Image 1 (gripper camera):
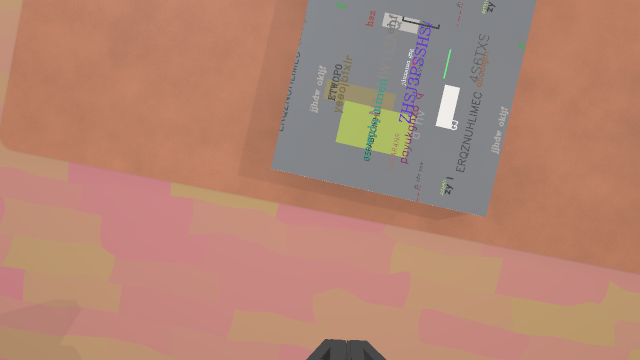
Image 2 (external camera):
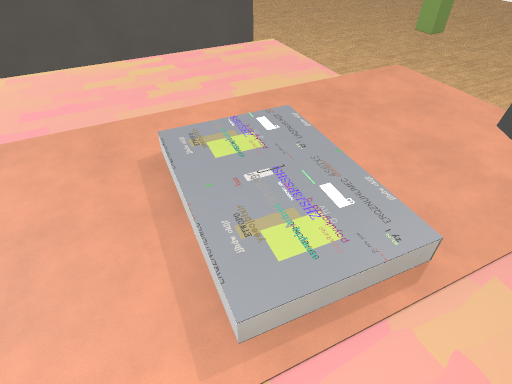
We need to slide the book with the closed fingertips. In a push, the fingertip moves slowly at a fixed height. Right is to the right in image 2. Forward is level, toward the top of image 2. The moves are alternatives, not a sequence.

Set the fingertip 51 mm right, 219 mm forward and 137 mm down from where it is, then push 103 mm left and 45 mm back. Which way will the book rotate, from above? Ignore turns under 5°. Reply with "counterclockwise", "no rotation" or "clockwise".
counterclockwise

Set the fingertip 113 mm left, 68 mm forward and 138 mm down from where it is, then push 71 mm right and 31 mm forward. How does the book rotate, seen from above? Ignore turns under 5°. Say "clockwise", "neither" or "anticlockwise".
anticlockwise

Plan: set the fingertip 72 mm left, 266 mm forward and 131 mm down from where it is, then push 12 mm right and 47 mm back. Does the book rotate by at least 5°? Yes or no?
No

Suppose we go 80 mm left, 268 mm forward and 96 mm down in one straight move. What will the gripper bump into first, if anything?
Nothing

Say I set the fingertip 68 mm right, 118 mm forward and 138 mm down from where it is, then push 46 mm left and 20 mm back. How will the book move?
It slides, and turns clockwise by about 15° (seen from above).

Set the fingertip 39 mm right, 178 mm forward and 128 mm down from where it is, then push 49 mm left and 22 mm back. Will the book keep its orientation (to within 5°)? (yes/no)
yes

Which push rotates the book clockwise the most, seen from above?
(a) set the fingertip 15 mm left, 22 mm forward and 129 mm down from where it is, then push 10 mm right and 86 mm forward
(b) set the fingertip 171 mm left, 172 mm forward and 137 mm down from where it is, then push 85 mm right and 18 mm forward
(b)

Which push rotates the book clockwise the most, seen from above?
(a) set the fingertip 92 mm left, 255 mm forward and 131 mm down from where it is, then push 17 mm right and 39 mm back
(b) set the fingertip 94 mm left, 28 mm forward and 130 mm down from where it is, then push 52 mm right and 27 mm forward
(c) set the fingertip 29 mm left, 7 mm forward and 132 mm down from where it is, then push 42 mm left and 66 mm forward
(c)
